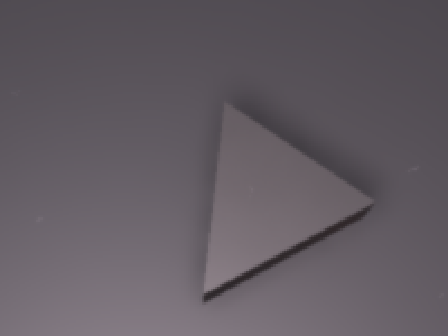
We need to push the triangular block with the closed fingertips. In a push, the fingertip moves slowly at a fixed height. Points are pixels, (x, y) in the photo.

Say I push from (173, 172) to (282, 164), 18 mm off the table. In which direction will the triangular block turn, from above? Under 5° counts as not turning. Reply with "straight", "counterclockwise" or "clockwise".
clockwise
